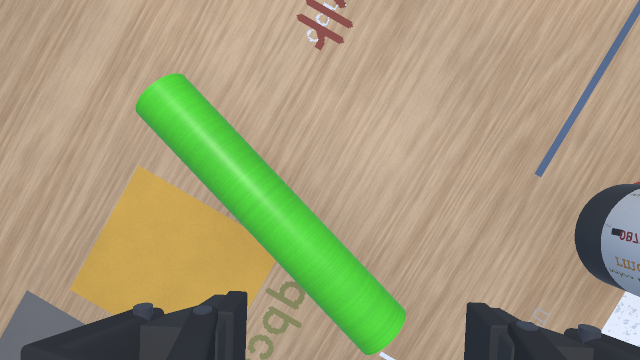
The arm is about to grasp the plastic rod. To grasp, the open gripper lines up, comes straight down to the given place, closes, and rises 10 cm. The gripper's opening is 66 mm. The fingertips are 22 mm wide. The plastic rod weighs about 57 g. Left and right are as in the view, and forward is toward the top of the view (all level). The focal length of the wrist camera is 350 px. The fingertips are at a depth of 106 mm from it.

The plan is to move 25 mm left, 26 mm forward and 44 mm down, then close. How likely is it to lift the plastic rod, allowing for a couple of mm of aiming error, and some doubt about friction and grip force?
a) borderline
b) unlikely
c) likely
c

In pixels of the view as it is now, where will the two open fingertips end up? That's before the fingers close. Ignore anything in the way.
[211, 224] and [364, 231]

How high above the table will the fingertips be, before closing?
8 mm
